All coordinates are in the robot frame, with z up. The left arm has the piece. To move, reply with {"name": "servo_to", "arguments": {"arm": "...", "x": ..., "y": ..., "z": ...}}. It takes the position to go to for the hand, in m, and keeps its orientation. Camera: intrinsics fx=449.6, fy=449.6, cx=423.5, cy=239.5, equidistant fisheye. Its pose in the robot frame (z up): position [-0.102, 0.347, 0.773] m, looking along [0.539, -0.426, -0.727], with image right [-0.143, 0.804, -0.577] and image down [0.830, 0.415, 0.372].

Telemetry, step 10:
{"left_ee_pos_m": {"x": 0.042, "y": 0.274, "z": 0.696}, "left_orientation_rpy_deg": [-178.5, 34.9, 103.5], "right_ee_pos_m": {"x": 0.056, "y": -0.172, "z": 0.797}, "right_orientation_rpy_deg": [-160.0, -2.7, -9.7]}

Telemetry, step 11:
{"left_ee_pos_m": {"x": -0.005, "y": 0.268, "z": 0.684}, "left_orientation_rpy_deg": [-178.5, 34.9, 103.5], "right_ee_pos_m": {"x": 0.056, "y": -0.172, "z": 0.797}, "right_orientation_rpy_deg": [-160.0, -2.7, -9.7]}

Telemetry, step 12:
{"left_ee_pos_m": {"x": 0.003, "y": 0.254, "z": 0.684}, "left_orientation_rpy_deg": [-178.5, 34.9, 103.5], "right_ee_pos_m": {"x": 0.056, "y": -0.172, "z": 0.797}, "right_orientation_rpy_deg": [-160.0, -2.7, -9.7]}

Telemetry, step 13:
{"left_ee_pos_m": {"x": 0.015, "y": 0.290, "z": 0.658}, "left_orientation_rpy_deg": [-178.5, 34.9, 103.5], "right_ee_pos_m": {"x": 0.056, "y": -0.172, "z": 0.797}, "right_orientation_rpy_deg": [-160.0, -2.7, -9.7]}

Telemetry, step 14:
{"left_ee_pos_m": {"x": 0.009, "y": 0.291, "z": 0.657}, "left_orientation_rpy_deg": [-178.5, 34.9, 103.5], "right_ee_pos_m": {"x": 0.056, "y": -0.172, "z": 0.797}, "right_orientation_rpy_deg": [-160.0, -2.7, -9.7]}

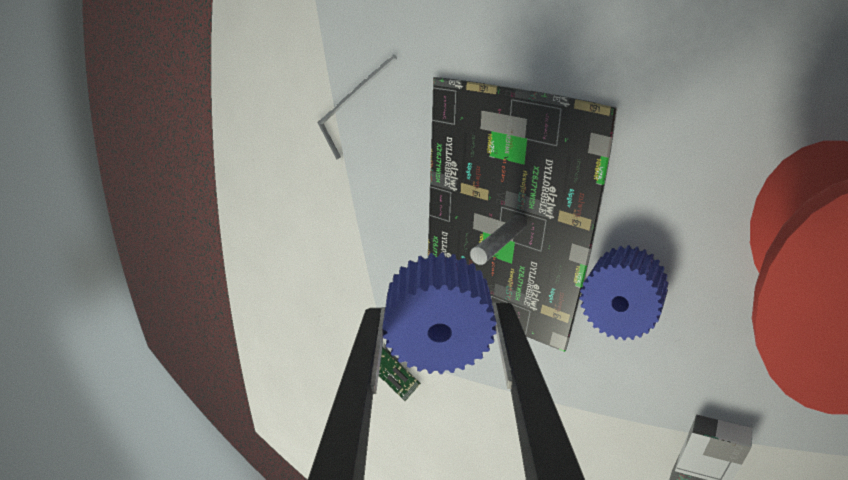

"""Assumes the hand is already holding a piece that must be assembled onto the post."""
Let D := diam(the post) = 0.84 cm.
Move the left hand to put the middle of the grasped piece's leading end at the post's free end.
{"name": "servo_to", "arguments": {"arm": "left", "x": 0.005, "y": 0.290, "z": 0.624}}
